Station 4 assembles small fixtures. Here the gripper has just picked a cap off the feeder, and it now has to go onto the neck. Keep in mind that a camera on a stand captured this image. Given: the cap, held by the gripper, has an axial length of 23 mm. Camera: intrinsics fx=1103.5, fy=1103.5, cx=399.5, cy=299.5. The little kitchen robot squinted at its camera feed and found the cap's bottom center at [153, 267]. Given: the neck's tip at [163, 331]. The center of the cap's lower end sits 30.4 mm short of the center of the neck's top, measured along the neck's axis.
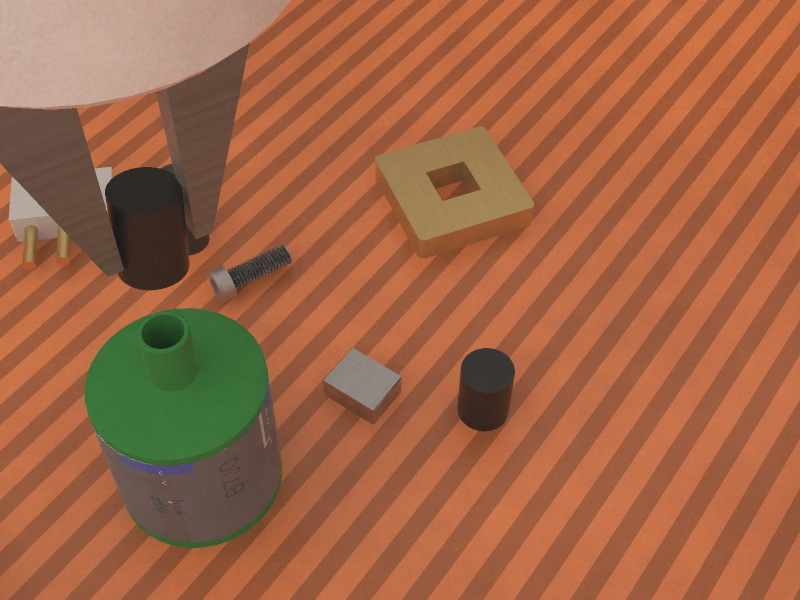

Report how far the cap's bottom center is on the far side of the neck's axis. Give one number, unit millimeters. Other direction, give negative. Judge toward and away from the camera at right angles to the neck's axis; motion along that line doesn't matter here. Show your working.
Bottom at [153, 267], neck at [163, 331]
Gap along the axis ≈ 30.4 mm
Pushed straight on, it lands at [172, 340]
Its miss has a component of 11.2 px towards the camera
Scale that way ≈ 3.0 px/mm
Offset = 11.2 / 3.0 = 3.7 mm
Answer: -3.7
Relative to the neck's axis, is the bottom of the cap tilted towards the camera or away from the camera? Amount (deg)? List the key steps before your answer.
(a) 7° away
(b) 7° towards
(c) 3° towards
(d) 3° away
Bottom at [153, 267]
20 mm back along its center line: [145, 201]
If it were straight, that would be at [138, 211]
The difference has a component of 8.3 px away from the camera
At about 3.17 px/mm, that's 8.3 / 3.17 = 2.6 mm
Its top leans asin(2.6 / 20) = 7° that way, so its bottom points towards the camera
Answer: b
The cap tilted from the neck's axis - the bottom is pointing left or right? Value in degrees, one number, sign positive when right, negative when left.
-6
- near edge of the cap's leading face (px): [160, 290]
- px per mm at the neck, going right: 3.9
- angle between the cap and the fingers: 10°
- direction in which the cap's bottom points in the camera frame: [-0.06, 0.73, 0.68]
